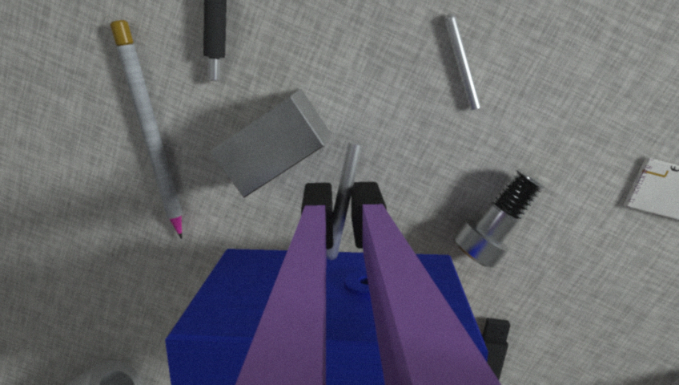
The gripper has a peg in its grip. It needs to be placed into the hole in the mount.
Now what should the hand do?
Tilt the peg's tail end 12° left and 2° to the near side, pivoting on its tip. Shift the peg 14.3 mm right and 1.2 mm to the far side. Then guide it straight in.
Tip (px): [329, 259]
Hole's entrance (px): [367, 280]
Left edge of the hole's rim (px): [359, 279]
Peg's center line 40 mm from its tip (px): [352, 155]
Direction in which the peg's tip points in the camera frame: [-0.21, 0.94, 0.27]
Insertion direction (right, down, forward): [0.00, 0.95, 0.31]
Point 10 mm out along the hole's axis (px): [367, 256]
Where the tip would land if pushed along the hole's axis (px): [329, 281]
